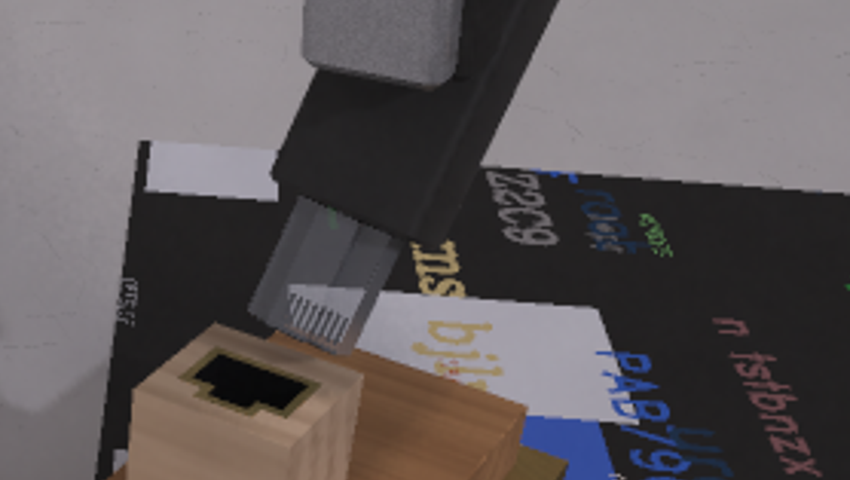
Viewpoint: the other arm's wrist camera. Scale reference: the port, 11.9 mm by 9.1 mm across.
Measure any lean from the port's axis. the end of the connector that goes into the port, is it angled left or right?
left
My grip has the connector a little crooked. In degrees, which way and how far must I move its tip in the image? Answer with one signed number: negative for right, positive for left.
-17.3°
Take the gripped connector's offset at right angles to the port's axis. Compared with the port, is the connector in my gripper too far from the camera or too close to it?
It's too far from the camera.
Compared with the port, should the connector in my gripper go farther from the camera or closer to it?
It should go closer to the camera.
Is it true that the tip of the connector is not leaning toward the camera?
No
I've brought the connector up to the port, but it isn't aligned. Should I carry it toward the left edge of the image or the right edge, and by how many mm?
The left edge, 4.8 mm
